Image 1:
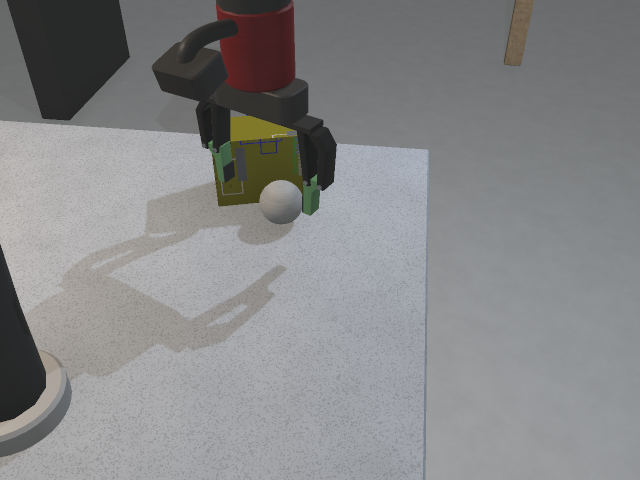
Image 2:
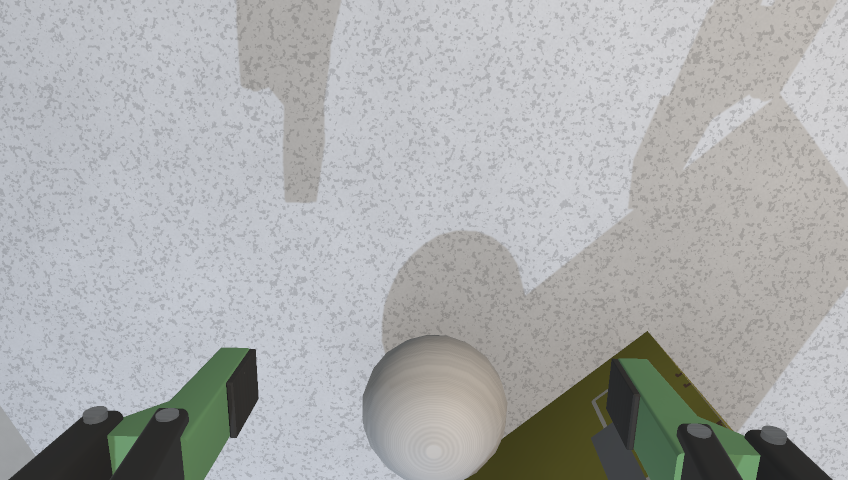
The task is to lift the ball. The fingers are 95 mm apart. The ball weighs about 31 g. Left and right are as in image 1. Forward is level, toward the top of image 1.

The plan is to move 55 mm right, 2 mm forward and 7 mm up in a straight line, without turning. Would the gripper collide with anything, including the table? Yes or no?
No
